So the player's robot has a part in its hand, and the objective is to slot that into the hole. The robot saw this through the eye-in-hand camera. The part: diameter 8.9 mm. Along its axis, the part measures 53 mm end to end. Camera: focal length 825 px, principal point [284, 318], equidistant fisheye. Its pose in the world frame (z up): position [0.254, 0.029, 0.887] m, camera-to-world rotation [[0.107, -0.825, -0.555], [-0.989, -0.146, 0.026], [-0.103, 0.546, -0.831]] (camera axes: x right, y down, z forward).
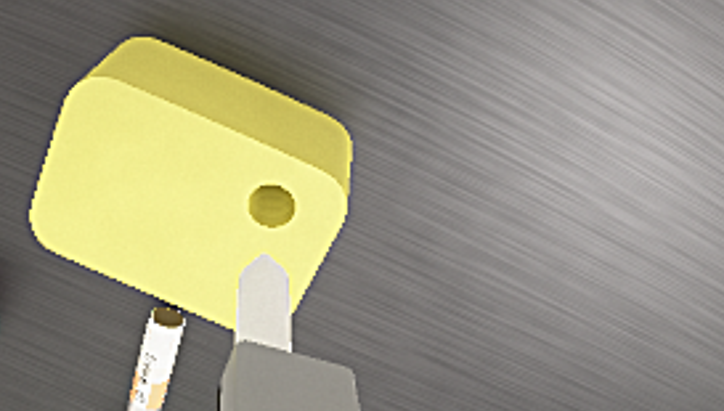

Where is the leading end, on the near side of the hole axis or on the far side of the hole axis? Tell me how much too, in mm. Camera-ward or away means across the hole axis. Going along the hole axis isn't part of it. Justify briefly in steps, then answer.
Leading end at [264, 258], hole at [271, 206]
Gap along the axis ≈ 35.0 mm
Pushed straight in, it lands at [283, 182]
Its miss has a component of 26.5 px to the near side
Scale that way ≈ 4.04 px/mm
Offset = 26.5 / 4.04 = 6.6 mm
So: Near side, 6.6 mm

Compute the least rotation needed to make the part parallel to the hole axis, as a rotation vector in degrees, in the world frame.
[-7, 2, 0]

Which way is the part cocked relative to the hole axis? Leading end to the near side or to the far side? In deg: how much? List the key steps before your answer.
Leading end at [264, 258]
20 mm back along its center line: [263, 322]
If it were straight, that would be at [249, 317]
The difference has a component of 1.2 px to the far side
At about 5.05 px/mm, that's 1.2 / 5.05 = 0.2 mm
Its back end leans asin(0.2 / 20) = 1° that way, so its leading end points to the near side
So: Near side, 1°

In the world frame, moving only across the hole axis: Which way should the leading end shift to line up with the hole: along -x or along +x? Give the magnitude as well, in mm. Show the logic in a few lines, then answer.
Move right ≈ -1.3 mm, along [-0.13, -0.99, 0.00]
Move to the far side ≈ 6.6 mm, along [-0.99, 0.13, 0.00]
x: -1.3 × -0.13 + 6.6 × -0.99 = -6.4 mm
So: -x, 6.4 mm

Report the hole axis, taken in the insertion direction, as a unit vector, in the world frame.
[0.00, 0.00, -1.00]

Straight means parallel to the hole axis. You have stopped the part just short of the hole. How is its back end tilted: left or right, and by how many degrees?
Right, 7°

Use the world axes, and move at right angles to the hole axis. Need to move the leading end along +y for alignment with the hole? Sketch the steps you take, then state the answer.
Move right ≈ -1.3 mm, along [-0.13, -0.99, 0.00]
Move to the far side ≈ 6.6 mm, along [-0.99, 0.13, 0.00]
y: -1.3 × -0.99 + 6.6 × 0.13 = 2.1 mm
So: Yes
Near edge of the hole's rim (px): [277, 184]
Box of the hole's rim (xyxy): [247, 184, 295, 227]
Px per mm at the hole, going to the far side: 4.0
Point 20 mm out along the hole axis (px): [260, 248]
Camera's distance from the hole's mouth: 18.6 cm
